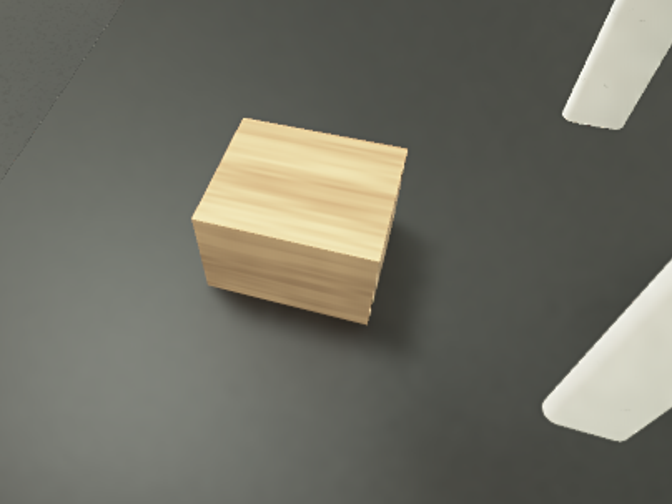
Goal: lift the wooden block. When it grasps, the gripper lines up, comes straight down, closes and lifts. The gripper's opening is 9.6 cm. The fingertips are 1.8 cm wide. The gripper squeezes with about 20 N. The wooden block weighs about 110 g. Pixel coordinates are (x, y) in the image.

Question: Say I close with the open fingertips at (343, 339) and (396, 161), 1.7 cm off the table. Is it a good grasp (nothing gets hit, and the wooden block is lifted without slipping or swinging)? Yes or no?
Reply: Yes
